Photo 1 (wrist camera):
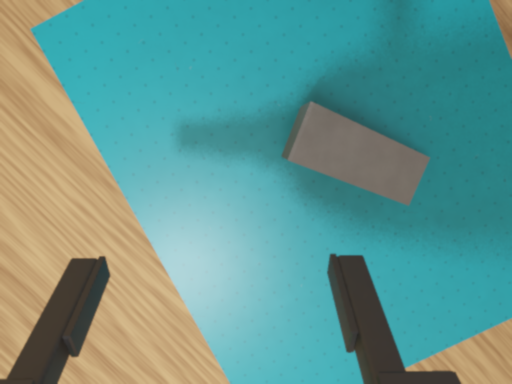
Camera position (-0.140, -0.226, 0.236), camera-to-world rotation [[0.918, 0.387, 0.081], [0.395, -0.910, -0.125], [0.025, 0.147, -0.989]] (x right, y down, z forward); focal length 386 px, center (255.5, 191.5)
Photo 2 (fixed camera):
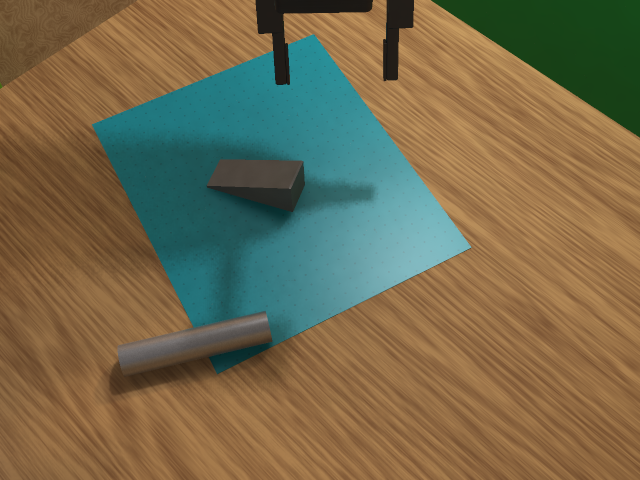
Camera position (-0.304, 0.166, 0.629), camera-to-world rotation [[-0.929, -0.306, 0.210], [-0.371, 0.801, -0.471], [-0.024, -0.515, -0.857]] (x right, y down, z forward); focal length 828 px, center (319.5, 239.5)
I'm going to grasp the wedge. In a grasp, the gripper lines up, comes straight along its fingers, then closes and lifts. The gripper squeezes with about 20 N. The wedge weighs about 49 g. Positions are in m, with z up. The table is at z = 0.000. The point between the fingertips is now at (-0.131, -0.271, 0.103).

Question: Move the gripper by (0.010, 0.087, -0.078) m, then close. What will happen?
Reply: The fingers miss it, and close on air.

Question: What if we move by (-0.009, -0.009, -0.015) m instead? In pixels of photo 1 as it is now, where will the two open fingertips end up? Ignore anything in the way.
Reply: (92, 263) and (289, 261)

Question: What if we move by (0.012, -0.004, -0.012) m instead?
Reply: (144, 277) and (344, 274)

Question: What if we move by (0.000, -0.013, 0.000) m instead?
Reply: (96, 297) and (313, 294)

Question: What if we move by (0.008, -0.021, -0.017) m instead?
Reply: (123, 305) and (315, 302)

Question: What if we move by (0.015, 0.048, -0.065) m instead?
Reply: (215, 149) and (368, 148)

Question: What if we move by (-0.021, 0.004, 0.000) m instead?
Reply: (56, 232) and (280, 230)

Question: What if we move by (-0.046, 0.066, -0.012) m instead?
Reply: (61, 40) and (282, 40)

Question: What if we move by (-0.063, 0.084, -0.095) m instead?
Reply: (112, 32) and (252, 32)
